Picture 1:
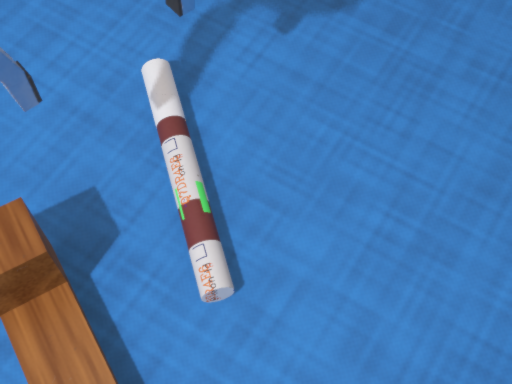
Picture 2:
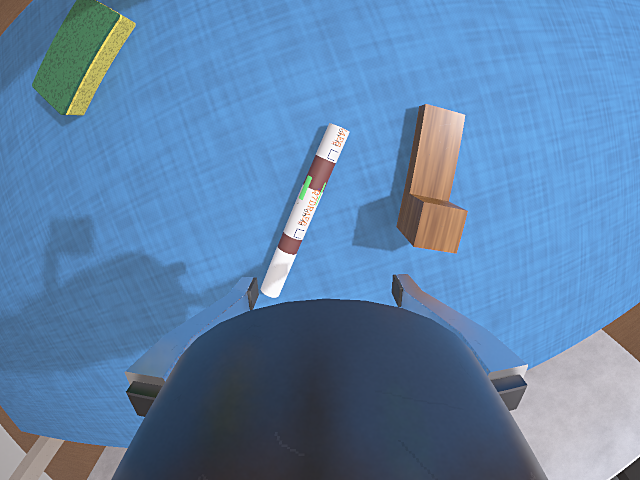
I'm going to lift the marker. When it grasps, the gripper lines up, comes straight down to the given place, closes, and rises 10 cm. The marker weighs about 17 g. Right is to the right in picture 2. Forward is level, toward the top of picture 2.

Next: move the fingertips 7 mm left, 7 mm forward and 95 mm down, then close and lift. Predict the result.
It's held firmly, and lifts cleanly.

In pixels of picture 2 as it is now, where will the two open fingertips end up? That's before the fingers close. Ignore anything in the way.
(272, 223) and (357, 221)

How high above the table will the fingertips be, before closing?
5 mm

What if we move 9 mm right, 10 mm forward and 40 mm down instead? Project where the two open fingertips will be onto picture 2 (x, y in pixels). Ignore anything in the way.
(284, 241) and (393, 238)

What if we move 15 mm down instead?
(263, 273) and (386, 271)

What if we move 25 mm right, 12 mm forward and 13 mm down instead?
(309, 254) and (433, 251)

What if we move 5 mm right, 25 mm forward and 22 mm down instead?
(272, 224) and (396, 221)
